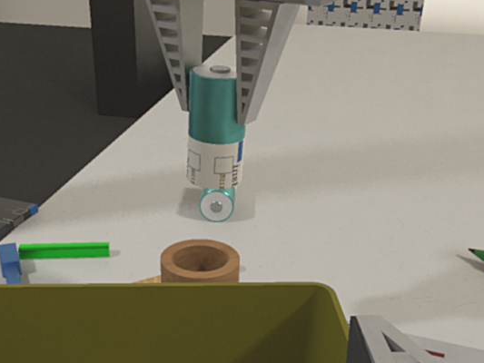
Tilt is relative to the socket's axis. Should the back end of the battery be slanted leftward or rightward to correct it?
It should be slanted leftward.
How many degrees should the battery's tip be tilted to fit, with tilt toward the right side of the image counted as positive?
2°
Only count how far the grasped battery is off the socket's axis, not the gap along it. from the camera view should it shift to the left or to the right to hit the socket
to the left
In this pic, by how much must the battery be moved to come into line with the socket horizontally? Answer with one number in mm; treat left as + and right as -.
+6 mm
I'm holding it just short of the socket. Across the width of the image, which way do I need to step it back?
To the left.
